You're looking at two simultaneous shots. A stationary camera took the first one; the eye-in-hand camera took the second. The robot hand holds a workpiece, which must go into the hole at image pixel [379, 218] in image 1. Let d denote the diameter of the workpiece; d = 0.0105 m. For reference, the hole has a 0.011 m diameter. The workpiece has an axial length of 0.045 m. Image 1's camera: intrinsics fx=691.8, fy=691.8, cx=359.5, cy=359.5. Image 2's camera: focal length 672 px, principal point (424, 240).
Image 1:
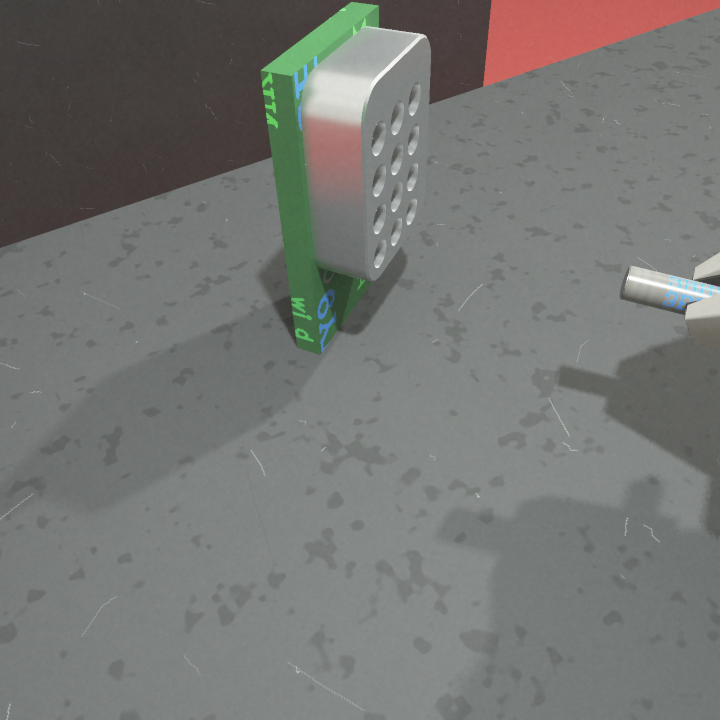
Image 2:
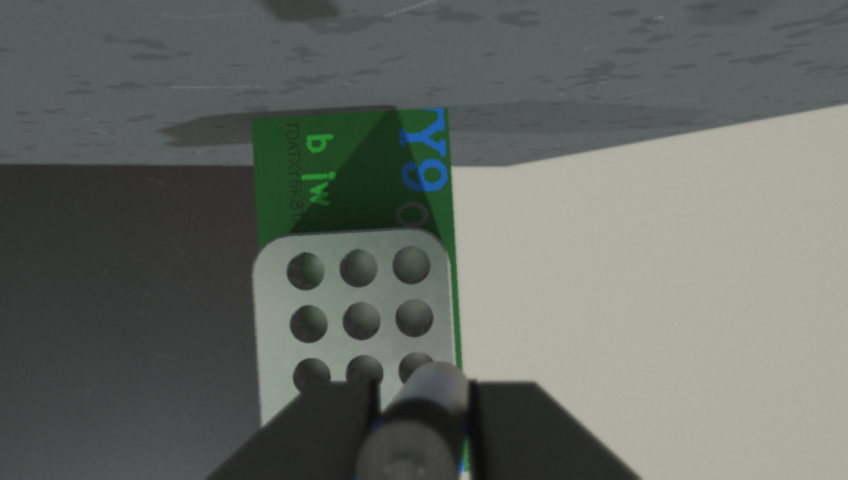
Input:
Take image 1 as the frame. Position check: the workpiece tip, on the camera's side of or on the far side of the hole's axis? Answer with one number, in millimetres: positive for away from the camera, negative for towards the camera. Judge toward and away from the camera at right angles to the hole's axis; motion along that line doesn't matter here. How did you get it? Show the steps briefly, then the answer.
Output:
Tip at (624, 282), hole at (379, 218)
Gap along the axis ≈ 83.9 mm
Pushed straight in, it lands at (373, 221)
Its miss has a component of 5.4 px towards the camera
Scale that way ≈ 1.01 px/mm
Offset = 5.4 / 1.01 = 5.3 mm
So: -5.3
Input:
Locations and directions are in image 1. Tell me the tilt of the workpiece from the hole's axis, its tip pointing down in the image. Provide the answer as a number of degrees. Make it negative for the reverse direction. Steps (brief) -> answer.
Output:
Tip at (624, 282)
20 mm back along its center line: (692, 298)
If it were straight, that would be at (693, 298)
The difference has a component of 0.2 px down in the image
At about 3.45 px/mm, that's 0.2 / 3.45 = 0.1 mm
Its tail end leans asin(0.1 / 20) = 0° that way
So: 0
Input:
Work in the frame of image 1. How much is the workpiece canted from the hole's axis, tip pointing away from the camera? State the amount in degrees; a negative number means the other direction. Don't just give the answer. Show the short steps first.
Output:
If it were straight, the workpiece would be seen about 90° from end-on
It's seen about 96° from end-on
Its tail end leans 96 - 90 = 6° away from the camera, so its tip points towards the camera
So: -6
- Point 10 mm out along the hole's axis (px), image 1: (406, 224)
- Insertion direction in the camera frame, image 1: [-0.90, -0.28, 0.32]
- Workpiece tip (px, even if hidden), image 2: (439, 393)
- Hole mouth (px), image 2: (414, 318)
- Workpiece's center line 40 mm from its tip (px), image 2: (410, 460)
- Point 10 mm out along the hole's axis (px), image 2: (413, 322)
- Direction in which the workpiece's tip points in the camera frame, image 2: [0.10, 0.06, 0.99]
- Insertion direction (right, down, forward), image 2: [0.00, -0.01, 1.00]
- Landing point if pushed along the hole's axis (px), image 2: (432, 324)
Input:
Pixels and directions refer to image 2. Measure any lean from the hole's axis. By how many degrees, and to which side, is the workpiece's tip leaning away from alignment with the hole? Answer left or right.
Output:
5 degrees, right
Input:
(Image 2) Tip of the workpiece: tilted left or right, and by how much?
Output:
Right by 5°
